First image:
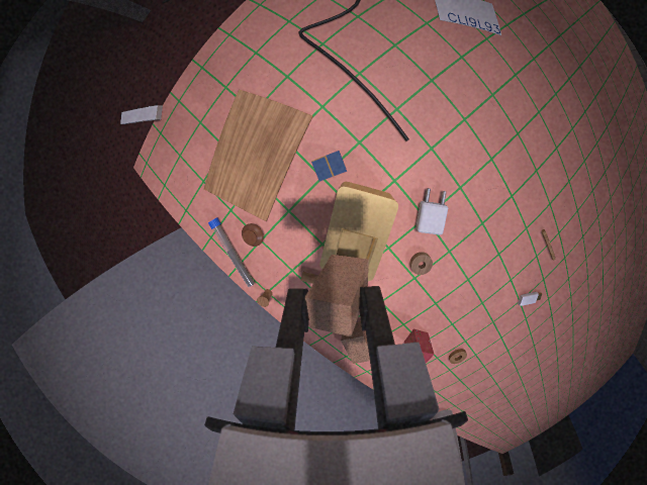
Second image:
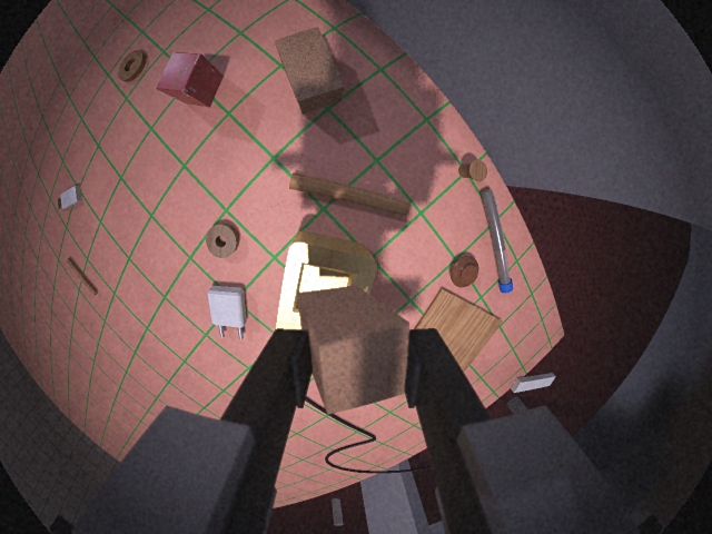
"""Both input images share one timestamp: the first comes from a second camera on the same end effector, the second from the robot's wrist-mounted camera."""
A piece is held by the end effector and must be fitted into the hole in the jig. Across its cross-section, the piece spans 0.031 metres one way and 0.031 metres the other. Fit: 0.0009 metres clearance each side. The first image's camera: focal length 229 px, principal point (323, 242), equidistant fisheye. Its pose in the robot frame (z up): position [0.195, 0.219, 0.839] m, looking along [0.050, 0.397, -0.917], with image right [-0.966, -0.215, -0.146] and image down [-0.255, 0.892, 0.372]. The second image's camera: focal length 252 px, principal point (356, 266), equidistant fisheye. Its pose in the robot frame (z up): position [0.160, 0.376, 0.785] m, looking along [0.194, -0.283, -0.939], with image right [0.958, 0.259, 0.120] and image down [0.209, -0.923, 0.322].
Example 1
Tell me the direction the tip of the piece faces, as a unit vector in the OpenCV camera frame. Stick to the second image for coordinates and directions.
[-0.34, -0.17, 0.93]

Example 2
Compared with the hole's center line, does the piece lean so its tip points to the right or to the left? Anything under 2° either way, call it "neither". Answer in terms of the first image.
Right

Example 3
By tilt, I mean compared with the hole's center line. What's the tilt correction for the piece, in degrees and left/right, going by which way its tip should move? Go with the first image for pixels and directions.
12.3° left

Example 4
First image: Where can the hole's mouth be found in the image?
(354, 250)

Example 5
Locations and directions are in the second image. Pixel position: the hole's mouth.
(323, 293)

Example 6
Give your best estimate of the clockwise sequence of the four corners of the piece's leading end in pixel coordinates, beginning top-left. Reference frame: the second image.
(298, 293), (354, 285), (356, 336), (304, 346)

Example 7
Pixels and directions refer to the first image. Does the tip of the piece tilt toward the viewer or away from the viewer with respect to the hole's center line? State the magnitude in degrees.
8.7° toward

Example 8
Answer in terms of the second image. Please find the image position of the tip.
(329, 316)

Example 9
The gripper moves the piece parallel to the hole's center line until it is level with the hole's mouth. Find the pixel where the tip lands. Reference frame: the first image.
(351, 253)

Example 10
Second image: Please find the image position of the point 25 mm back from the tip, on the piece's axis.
(342, 336)

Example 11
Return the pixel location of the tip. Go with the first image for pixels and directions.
(350, 271)

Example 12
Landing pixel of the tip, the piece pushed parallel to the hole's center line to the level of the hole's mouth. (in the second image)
(327, 288)

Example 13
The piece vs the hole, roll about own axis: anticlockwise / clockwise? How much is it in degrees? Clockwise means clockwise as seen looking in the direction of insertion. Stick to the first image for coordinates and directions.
15.4° anticlockwise

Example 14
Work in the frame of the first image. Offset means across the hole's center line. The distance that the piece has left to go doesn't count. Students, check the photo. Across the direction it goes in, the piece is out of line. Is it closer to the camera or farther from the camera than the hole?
Farther

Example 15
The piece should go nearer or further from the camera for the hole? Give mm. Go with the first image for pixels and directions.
Nearer, 4 mm.

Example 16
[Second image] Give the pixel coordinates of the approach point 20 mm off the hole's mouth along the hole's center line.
(323, 307)

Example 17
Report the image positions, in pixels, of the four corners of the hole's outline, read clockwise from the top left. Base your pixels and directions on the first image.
(342, 230), (375, 239), (365, 268), (334, 260)

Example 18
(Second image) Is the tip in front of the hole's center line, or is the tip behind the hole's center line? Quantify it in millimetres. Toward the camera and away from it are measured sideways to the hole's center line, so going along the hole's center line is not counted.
4 mm in front

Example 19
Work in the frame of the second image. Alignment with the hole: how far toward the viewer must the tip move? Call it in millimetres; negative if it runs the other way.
-4
